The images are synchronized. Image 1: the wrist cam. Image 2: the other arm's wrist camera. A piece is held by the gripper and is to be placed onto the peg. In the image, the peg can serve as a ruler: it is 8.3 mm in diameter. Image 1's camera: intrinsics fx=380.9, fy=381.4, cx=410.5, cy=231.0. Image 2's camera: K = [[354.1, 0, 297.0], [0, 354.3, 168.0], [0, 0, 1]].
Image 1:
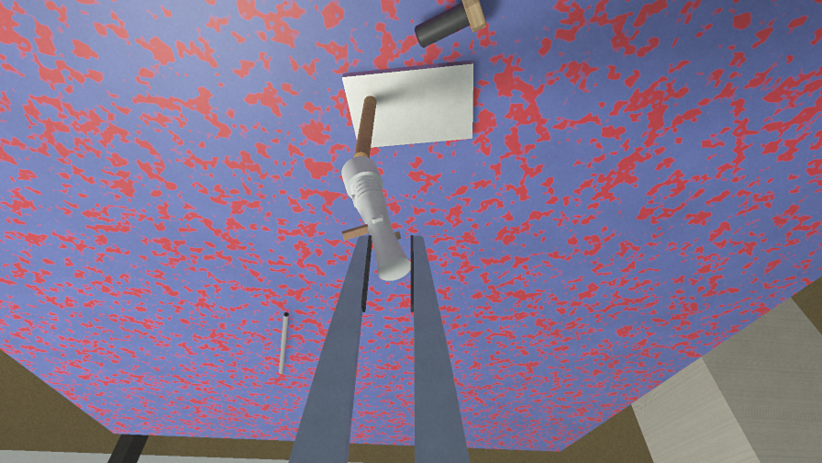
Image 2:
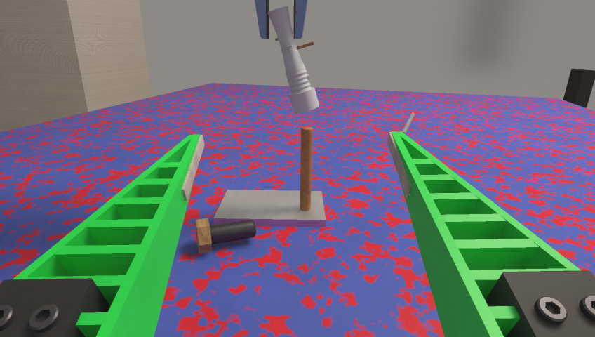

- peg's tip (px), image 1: [361, 158]

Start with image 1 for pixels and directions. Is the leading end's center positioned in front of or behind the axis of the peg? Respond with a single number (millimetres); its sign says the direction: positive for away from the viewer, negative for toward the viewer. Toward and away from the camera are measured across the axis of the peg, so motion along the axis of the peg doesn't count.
-1.8
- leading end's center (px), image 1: [359, 171]
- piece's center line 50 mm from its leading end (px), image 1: [384, 240]
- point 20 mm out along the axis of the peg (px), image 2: [307, 99]
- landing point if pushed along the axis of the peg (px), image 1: [361, 155]
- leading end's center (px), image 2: [306, 109]
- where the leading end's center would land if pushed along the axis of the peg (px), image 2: [306, 128]
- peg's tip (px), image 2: [307, 128]

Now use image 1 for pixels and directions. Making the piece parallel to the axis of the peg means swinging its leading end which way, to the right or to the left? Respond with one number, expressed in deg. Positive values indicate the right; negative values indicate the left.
+17
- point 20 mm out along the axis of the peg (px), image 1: [357, 182]
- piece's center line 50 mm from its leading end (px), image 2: [285, 36]
